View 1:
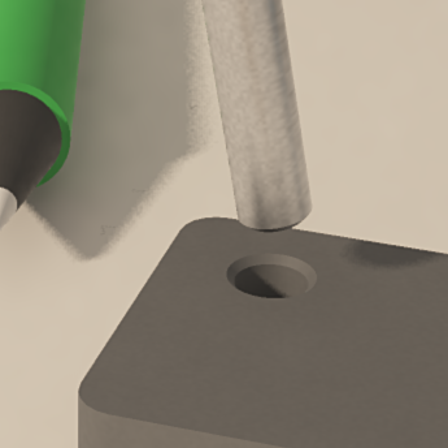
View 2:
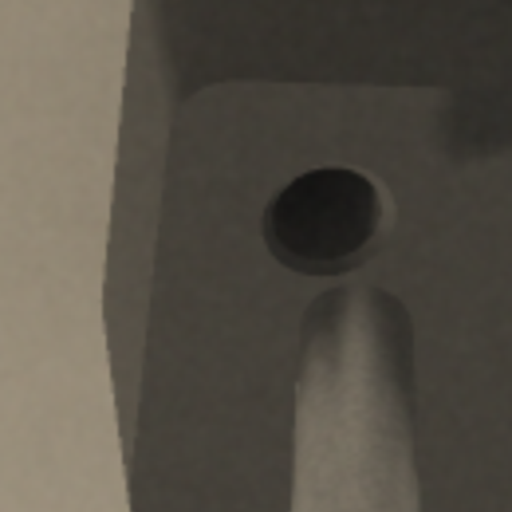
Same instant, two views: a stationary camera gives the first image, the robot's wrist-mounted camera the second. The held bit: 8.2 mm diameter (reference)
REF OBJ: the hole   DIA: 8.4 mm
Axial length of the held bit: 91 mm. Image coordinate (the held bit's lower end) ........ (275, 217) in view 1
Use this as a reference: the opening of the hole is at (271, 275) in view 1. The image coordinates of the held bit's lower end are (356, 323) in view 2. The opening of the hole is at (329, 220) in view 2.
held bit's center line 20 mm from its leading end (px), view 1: (249, 48)
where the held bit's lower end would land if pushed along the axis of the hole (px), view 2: (334, 255)
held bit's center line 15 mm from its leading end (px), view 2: (355, 457)

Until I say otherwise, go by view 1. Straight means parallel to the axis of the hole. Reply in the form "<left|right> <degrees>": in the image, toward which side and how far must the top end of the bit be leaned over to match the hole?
right 11

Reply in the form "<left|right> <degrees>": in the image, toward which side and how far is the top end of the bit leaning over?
left 11

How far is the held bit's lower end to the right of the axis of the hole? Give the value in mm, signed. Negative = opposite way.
+0.1
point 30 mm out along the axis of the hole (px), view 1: (285, 26)

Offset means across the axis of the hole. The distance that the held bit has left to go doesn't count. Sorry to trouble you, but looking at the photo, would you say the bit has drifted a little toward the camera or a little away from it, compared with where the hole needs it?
toward

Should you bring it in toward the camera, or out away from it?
Out away from it
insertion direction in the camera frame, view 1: [-0.05, 0.89, 0.46]
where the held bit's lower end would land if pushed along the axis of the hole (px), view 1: (271, 289)
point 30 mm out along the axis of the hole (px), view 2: (411, 474)
